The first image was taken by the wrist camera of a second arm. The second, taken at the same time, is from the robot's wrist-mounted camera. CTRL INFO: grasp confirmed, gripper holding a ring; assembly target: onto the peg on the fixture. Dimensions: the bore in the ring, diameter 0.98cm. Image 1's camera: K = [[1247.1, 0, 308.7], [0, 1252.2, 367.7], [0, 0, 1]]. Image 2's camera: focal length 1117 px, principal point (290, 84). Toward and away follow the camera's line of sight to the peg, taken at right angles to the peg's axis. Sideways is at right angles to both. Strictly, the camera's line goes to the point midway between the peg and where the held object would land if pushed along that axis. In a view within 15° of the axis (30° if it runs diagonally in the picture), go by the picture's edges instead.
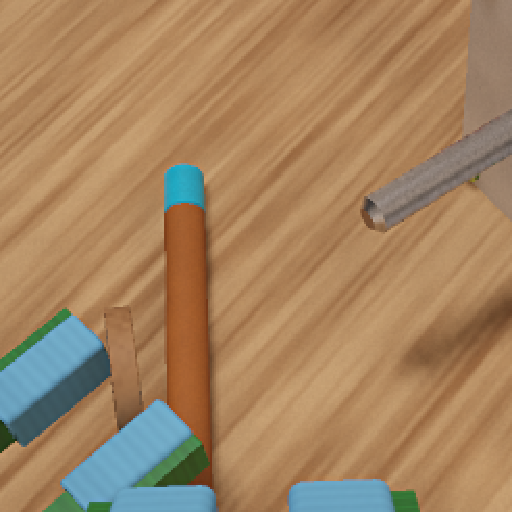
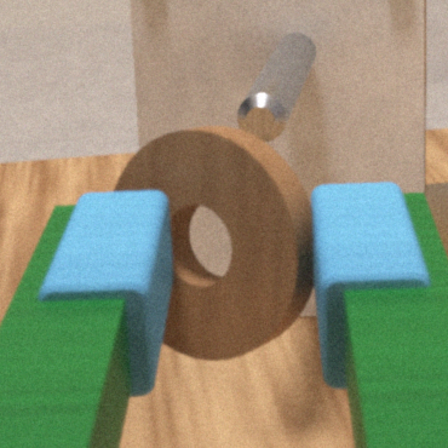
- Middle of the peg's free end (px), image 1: (367, 219)
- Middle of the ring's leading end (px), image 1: (136, 373)
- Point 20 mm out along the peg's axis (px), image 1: (293, 264)
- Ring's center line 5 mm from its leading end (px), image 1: (112, 376)
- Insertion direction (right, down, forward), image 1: [0.82, -0.52, 0.25]
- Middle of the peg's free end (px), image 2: (260, 120)
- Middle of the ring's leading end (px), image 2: (222, 237)
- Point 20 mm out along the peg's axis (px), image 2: (242, 154)
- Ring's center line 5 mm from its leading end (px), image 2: (198, 245)
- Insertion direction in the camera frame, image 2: [0.12, -0.24, 0.96]
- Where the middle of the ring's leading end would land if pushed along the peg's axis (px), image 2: (283, 108)
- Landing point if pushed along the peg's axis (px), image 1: (378, 224)
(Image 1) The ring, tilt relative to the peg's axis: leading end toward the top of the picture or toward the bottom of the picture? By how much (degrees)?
25° down
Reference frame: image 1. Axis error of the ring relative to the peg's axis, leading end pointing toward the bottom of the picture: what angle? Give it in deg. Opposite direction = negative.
25
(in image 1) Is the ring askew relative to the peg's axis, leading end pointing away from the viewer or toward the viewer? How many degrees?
6° toward
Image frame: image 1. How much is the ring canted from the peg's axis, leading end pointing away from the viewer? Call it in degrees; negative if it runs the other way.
-6
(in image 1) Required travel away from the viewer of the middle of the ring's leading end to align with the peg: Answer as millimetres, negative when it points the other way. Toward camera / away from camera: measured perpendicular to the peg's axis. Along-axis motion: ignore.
4.2
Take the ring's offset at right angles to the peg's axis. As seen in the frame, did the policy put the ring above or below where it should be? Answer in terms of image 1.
Below
